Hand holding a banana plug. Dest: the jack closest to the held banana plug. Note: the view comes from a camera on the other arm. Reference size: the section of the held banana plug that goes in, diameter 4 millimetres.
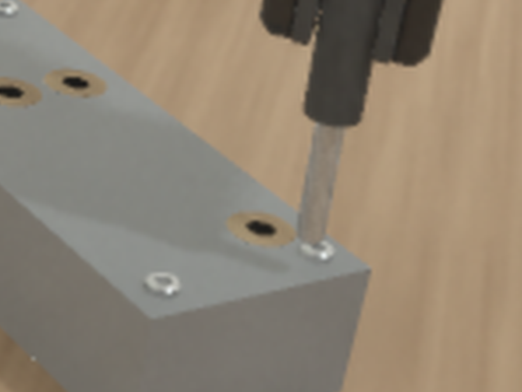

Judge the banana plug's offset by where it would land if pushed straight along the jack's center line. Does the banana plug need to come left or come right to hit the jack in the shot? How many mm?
Left, 6.7 mm
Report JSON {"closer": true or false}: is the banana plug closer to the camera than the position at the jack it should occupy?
{"closer": true}
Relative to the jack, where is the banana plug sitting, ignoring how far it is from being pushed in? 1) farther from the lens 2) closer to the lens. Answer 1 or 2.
2
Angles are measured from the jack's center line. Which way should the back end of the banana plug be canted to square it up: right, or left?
It should be canted right.
